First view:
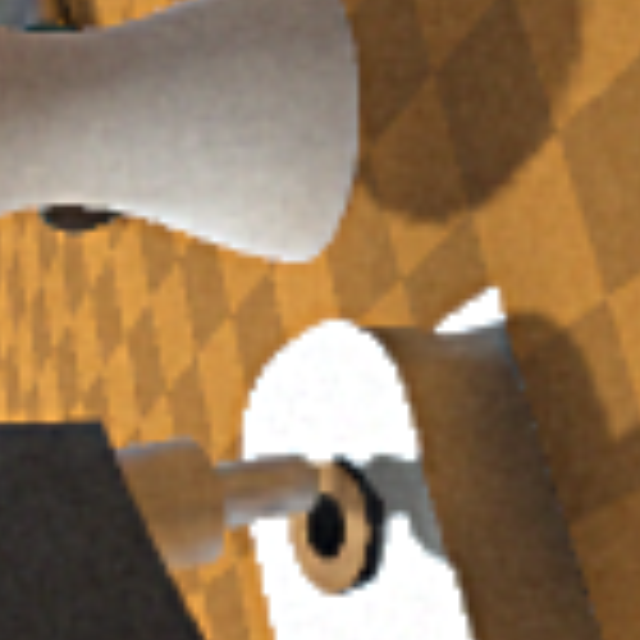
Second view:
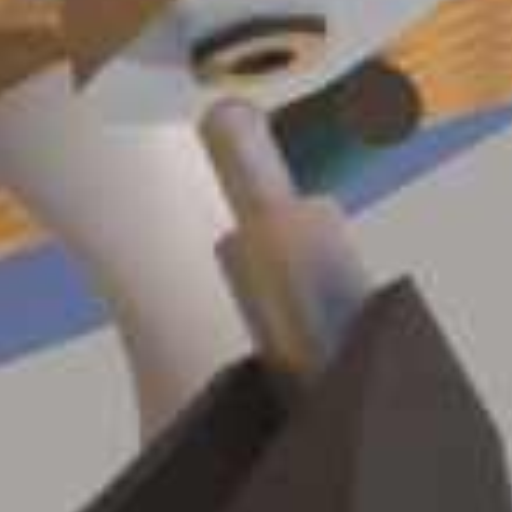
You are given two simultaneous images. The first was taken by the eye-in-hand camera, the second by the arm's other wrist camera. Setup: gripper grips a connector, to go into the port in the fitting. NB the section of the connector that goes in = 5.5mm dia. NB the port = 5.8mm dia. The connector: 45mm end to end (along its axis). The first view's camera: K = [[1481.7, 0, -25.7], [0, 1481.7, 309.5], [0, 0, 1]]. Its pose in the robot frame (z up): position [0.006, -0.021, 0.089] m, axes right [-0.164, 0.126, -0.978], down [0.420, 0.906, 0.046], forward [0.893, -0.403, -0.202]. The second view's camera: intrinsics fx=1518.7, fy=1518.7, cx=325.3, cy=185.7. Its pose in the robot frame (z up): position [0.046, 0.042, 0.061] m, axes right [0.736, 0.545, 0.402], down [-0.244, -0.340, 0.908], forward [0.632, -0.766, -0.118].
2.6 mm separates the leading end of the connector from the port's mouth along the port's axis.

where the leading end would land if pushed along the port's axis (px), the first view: (332,479)
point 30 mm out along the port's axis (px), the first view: (6,531)
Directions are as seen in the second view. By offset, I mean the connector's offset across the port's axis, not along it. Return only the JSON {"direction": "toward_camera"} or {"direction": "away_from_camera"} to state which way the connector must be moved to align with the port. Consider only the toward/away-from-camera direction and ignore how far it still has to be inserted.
{"direction": "toward_camera"}
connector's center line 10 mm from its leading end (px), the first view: (203,498)
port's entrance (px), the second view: (261,62)
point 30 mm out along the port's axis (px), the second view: (351,422)
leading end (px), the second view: (223,108)
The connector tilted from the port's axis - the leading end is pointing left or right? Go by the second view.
left
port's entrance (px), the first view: (325,526)
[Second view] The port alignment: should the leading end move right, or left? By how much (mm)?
4.0 mm right
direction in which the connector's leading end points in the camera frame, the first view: [0.93, -0.12, 0.34]
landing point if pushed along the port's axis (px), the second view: (216,79)
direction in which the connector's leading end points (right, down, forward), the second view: [-0.40, -0.88, 0.28]
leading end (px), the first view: (307,479)
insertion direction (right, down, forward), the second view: [-0.24, -0.94, 0.24]
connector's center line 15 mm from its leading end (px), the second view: (294,271)
